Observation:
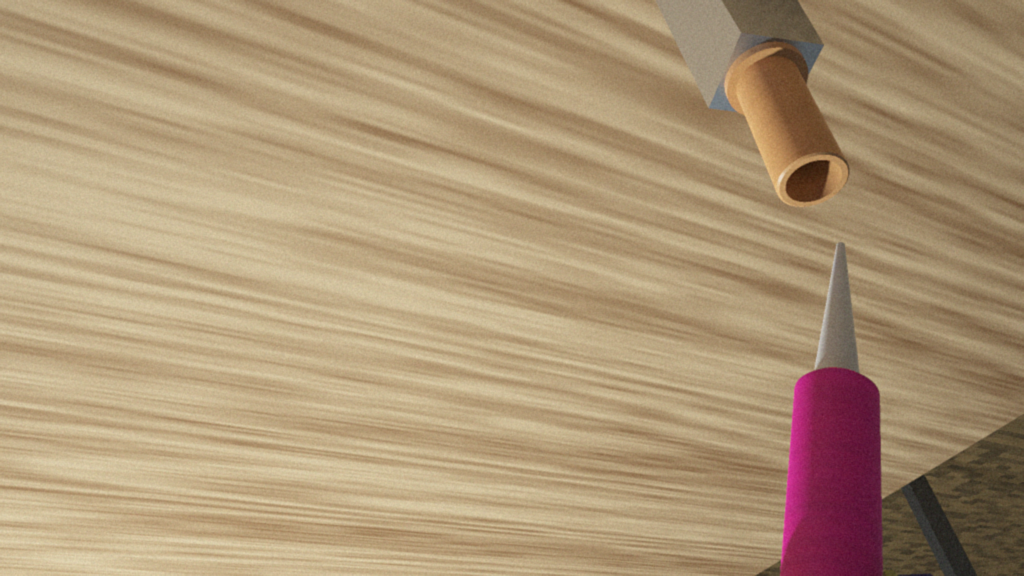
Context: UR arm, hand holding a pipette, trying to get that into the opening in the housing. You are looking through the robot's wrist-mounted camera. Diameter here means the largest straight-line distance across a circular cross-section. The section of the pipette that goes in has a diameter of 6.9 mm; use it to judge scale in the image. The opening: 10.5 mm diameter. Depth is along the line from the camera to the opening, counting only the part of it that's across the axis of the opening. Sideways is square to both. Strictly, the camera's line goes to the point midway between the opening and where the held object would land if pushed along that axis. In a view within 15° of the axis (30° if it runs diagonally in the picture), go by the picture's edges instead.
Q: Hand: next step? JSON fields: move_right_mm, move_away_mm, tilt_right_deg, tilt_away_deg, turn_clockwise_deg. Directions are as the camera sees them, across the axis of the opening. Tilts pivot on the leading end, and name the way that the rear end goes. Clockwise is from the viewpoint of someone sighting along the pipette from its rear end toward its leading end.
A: {"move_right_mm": 0.3, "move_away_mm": -0.6, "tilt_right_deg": 16, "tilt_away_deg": 12, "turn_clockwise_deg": 0}
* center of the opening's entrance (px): (813, 181)
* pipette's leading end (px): (840, 244)
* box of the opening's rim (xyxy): [785, 159, 841, 202]
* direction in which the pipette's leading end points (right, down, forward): [0.30, -0.70, 0.65]
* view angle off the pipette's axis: 41°

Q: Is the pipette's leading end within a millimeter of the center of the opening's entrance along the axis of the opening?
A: no
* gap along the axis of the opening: 16.5 mm
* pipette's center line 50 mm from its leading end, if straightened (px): (964, 510)
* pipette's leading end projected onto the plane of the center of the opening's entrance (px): (812, 184)
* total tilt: 20°
